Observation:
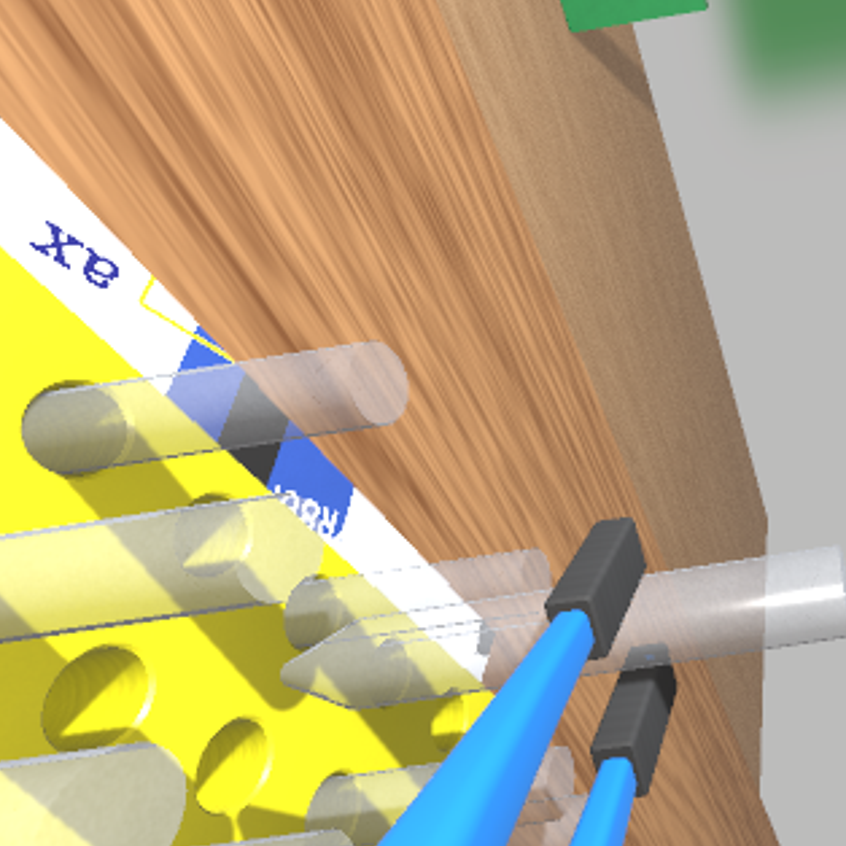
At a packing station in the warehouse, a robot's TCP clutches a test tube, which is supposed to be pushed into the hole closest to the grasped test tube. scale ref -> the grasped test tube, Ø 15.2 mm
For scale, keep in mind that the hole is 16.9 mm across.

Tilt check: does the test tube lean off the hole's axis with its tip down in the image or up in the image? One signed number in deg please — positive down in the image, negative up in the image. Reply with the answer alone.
0

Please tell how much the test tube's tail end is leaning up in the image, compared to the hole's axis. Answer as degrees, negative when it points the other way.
0

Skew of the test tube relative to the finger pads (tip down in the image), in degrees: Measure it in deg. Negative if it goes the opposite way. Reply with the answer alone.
+1

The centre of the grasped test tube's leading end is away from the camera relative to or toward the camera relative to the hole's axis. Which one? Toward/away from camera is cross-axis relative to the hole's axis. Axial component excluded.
away

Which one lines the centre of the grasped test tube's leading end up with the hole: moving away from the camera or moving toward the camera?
toward

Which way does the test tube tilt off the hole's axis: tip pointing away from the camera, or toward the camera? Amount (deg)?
0 deg

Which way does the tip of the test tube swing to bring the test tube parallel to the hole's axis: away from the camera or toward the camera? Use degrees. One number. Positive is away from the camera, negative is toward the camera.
0
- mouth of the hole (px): (103, 697)
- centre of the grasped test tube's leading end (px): (288, 673)
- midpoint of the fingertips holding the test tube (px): (638, 607)
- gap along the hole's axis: 31.1 mm
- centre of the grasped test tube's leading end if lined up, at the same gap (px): (273, 673)
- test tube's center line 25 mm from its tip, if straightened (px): (424, 654)
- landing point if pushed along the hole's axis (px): (122, 697)
